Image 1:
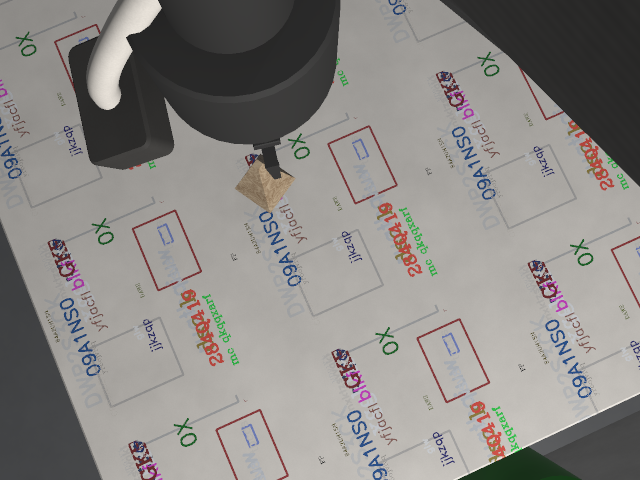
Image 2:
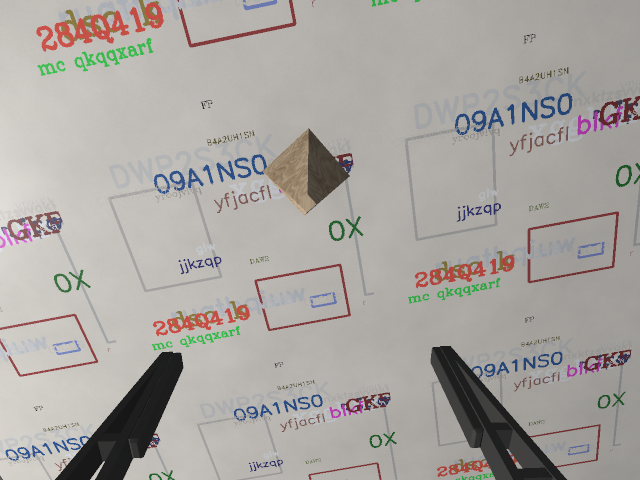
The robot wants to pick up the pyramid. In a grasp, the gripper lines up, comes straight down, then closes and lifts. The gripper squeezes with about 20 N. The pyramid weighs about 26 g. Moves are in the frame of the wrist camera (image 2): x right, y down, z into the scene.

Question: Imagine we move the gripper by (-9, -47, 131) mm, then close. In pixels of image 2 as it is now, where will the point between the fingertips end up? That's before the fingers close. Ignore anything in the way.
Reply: (299, 208)

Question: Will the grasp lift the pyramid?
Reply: No.

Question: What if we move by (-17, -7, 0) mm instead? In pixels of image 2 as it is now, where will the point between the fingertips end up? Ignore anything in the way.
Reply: (239, 326)

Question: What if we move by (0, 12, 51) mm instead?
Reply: (312, 348)
